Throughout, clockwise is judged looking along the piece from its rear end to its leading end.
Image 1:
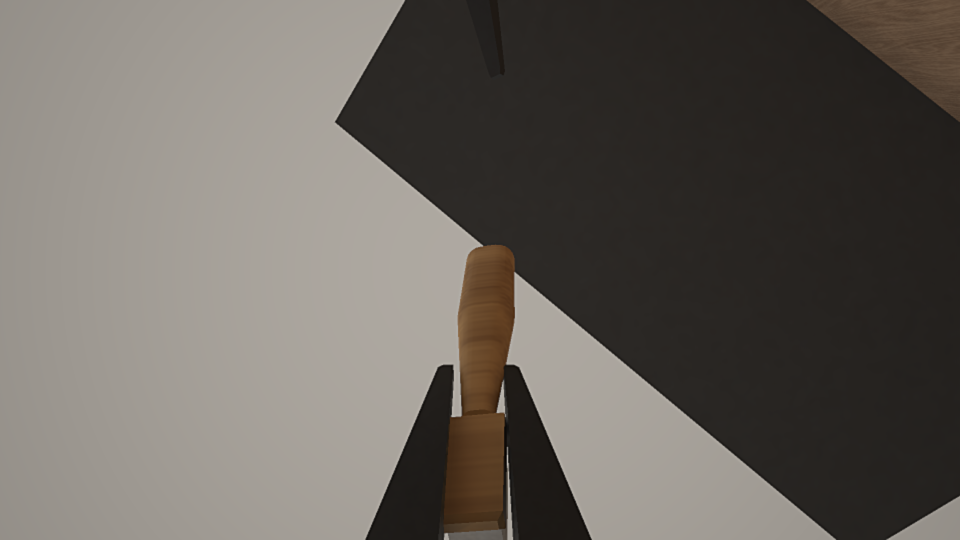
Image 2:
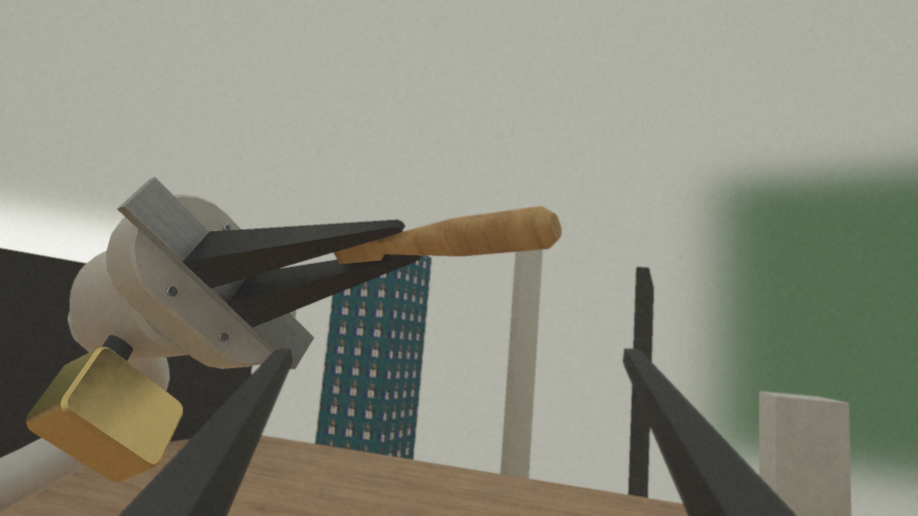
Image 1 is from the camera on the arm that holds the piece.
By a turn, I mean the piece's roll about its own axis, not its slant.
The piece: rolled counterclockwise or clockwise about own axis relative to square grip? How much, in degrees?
Counterclockwise, 9°
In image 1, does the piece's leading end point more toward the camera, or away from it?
Away
